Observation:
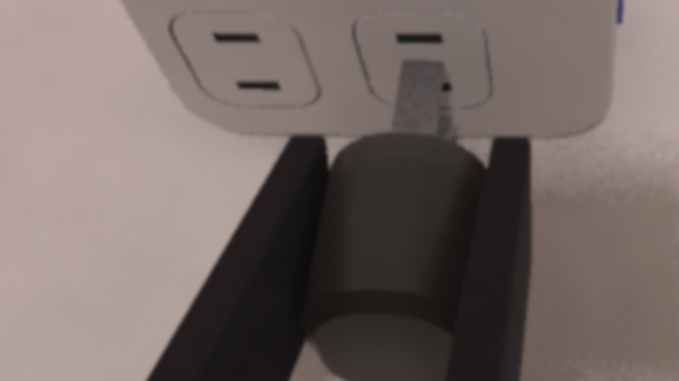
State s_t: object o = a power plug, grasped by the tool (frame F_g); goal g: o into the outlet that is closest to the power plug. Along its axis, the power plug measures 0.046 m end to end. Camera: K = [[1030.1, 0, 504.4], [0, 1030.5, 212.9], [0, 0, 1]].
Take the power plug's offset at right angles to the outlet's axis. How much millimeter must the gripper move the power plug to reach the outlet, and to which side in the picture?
1 mm to the left

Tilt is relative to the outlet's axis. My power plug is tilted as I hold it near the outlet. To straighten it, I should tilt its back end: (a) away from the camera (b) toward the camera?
a

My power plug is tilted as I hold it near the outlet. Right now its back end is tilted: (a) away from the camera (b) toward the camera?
b

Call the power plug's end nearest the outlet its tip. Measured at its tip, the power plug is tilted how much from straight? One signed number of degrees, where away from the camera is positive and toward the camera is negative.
+6.1°
